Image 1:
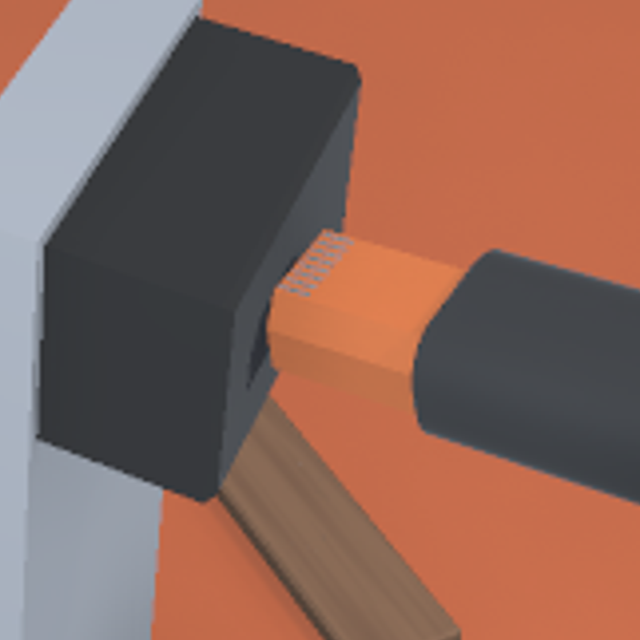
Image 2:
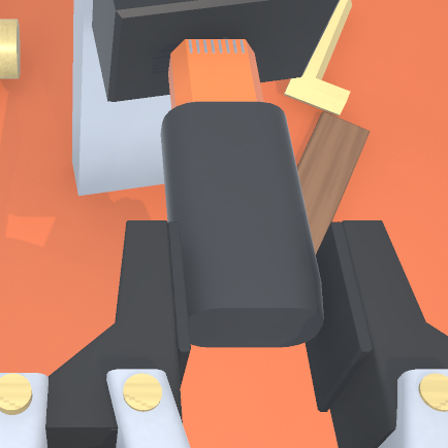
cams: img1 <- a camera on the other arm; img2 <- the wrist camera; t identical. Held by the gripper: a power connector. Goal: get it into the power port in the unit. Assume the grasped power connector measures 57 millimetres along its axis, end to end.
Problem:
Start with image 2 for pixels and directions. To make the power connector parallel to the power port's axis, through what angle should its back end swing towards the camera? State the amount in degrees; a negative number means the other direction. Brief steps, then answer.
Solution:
If it were straight, the power connector would be seen about 57° from end-on
It's seen about 43° from end-on
Its back end leans 57 - 43 = 14° closer to the camera, so its leading end points farther from the camera
Final answer: -14
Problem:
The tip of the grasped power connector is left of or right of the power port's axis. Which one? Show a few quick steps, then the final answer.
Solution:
Leading end at (211, 55), power port at (194, 55)
Gap along the axis ≈ 1.8 mm
Pushed straight in, it lands at (209, 47)
Its miss has a component of 16.9 px right
Scale that way ≈ 5.47 px/mm
Offset = 16.9 / 5.47 = 3.1 mm
Final answer: right
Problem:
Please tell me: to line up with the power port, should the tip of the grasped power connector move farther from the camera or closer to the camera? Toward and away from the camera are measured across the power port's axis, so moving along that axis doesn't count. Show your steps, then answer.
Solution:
Image 2: leading end at (211, 55), power port at (194, 55)
Image 1: leading end at (302, 290), power port at (275, 313)
Let g be the gap along the axis, d the offset away from image 2's camera, and s the offset to the right in image 2
s ≈ 3.1 mm
In image 2 it looks 1.1 mm out along the axis: 0.83 g + 0.55 d - 0.01 s = 1.1
In image 1 it looks 1.9 mm out along the axis: 0.98 g + 0.17 d + 0.08 s = 1.9
Solving: g = 1.8 mm, d = -0.7 mm
Final answer: farther
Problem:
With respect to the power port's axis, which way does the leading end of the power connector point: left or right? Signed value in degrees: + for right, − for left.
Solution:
5
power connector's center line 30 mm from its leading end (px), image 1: (572, 373)
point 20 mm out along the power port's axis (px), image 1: (461, 378)
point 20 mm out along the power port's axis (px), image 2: (218, 146)
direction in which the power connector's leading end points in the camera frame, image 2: [0.00, -0.82, 0.57]
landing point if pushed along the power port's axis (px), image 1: (285, 284)
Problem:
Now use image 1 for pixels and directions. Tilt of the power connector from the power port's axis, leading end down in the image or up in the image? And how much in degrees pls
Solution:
down, 2 degrees
